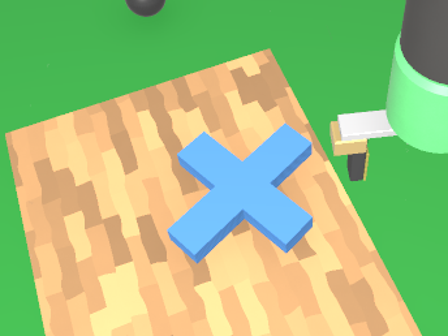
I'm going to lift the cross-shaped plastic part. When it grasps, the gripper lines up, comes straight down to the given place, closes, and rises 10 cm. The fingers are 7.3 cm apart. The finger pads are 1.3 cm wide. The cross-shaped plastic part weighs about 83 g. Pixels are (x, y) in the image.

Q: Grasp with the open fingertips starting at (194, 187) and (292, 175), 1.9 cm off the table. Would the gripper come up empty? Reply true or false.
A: true
